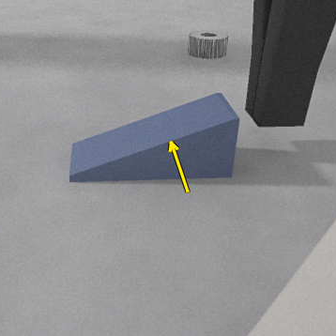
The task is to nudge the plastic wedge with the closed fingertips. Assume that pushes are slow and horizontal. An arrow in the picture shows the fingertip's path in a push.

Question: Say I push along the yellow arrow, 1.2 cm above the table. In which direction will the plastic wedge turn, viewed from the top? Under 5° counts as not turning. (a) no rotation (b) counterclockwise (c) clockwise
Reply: a
